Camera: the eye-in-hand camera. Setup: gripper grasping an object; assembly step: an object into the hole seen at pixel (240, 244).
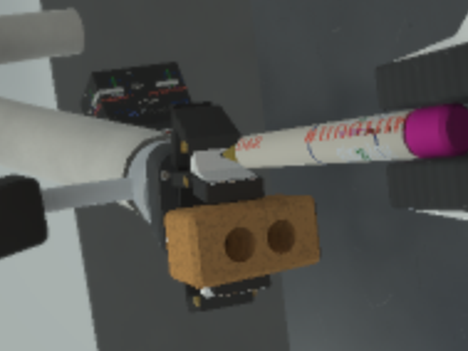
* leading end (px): (220, 154)
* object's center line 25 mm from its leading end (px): (254, 151)
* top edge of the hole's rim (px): (241, 226)
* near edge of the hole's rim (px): (224, 244)
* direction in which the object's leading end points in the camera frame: [-0.47, 0.07, 0.88]
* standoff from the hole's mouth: 5.0 mm
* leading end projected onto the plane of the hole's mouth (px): (214, 155)
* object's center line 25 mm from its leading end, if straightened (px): (254, 151)
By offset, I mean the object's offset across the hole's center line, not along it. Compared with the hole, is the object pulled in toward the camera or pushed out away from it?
Pulled in
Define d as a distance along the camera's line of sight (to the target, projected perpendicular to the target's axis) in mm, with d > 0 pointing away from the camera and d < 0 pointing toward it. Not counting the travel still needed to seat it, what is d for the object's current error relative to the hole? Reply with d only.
-12.5
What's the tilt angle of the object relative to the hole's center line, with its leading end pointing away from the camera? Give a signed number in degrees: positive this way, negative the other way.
0
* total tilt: 0°
